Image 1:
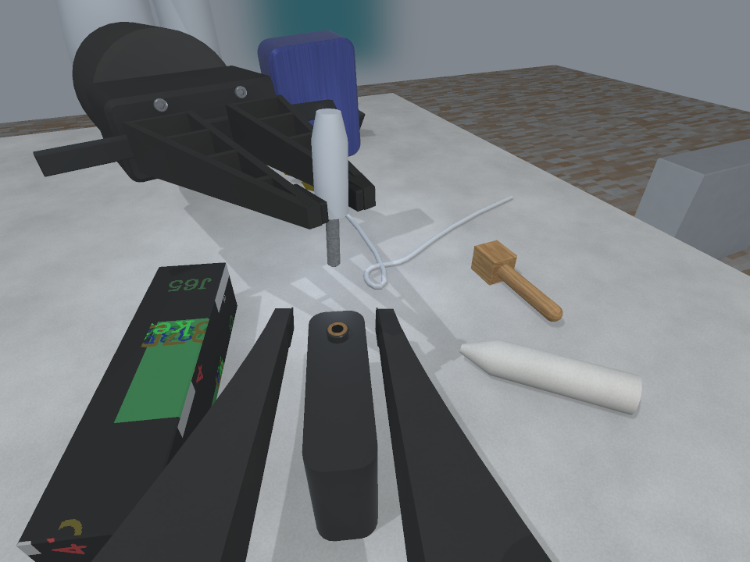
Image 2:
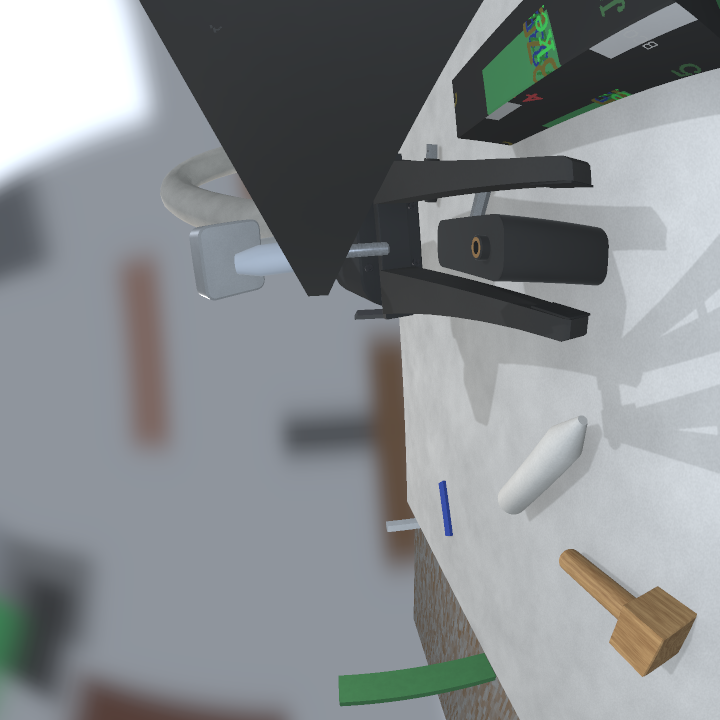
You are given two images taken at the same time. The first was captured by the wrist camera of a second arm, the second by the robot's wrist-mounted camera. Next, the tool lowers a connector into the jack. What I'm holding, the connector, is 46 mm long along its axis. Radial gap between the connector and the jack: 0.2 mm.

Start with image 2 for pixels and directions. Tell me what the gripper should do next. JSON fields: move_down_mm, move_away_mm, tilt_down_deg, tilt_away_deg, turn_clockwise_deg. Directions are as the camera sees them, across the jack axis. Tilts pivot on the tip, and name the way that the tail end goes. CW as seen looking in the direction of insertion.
{"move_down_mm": -0.5, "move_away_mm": -0.7, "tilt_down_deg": -2, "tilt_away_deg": 2, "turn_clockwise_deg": 0}
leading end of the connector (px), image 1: (333, 264)
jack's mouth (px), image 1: (337, 328)
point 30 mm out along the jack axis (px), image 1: (331, 258)
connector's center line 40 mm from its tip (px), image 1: (329, 134)
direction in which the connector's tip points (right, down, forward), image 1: [-0.03, 0.82, 0.57]
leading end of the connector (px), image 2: (388, 248)
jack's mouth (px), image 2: (475, 247)
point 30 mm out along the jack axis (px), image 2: (382, 246)
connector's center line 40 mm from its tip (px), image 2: (255, 261)
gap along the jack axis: 28.2 mm
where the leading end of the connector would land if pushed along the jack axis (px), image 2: (475, 248)
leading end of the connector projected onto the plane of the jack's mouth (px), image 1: (339, 330)
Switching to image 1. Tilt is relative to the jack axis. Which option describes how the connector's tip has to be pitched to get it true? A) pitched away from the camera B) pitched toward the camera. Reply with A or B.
A
